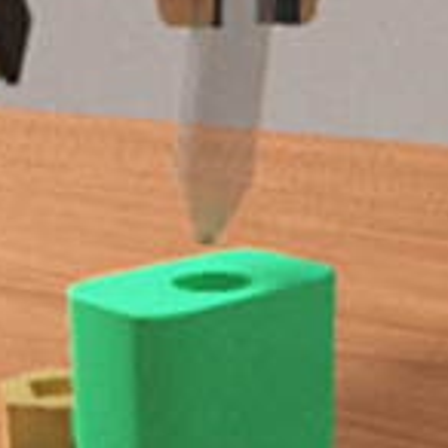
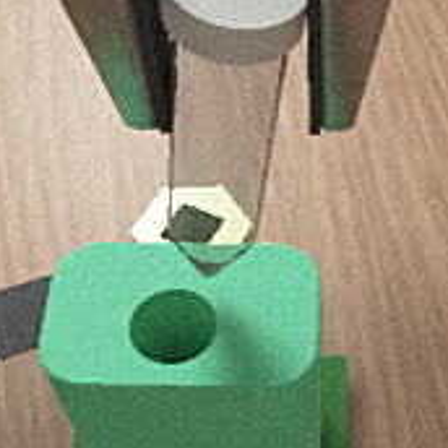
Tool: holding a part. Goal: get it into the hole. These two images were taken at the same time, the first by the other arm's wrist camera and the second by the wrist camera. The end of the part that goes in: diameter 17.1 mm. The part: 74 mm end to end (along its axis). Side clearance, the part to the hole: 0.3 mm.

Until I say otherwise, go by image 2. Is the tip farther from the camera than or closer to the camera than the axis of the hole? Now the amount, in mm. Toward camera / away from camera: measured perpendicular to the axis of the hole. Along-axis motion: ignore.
Farther, 7.8 mm
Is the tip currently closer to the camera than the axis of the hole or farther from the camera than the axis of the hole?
Farther
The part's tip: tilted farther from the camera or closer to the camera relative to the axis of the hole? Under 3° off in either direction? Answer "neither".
Farther
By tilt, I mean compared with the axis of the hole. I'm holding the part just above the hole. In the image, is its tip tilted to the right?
No
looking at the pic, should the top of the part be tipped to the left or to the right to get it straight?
left
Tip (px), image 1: [205, 242]
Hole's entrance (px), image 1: [213, 281]
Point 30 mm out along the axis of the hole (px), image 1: [210, 141]
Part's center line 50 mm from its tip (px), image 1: [232, 12]
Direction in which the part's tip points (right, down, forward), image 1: [-0.14, 0.97, 0.18]
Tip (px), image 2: [208, 269]
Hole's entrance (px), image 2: [173, 325]
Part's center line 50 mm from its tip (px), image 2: [225, 95]
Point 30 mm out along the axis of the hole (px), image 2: [150, 235]
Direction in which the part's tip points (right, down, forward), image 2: [-0.16, 0.49, 0.86]
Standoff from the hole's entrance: 5.9 mm
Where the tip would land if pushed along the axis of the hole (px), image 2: [211, 285]
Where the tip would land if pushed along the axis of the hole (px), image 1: [206, 268]
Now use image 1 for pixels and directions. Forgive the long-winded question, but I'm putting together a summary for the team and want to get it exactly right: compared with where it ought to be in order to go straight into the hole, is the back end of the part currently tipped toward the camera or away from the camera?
Away
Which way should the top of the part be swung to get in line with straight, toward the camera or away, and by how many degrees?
Toward the camera, 5°
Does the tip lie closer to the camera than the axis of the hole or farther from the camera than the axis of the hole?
Farther
